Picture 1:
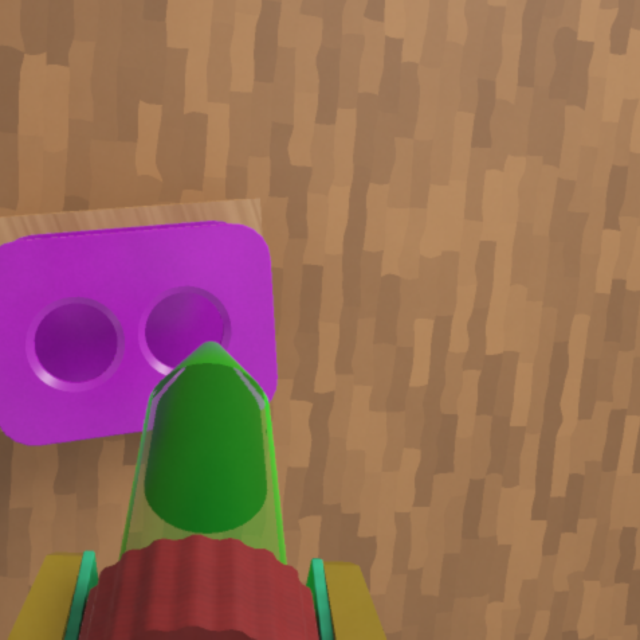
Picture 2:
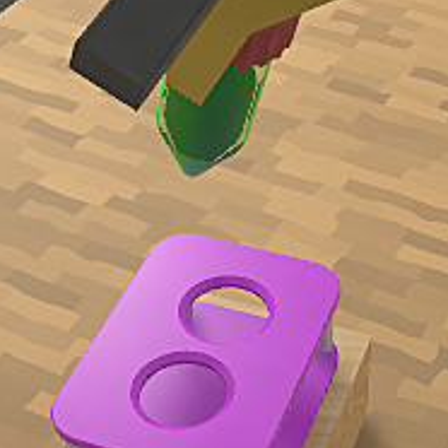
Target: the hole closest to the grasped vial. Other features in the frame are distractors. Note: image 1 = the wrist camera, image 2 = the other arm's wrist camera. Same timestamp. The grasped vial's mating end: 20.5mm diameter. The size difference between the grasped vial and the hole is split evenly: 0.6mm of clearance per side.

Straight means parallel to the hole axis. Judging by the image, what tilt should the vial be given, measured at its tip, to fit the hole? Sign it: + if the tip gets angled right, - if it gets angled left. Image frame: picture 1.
-10°

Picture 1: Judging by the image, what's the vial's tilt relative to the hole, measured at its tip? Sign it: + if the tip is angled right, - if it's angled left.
10°

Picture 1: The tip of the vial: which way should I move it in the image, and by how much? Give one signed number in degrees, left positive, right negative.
10°

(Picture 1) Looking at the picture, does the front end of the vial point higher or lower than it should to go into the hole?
higher

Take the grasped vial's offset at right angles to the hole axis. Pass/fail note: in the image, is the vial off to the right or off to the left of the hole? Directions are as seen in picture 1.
Off to the left

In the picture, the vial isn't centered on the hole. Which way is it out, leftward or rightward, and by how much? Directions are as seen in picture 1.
Leftward, 0.8 mm

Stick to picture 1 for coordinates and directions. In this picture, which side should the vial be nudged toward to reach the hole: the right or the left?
It should be nudged toward the right.

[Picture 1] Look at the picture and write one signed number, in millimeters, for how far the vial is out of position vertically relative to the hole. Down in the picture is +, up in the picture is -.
-6.1 mm

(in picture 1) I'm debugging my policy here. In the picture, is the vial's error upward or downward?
Upward
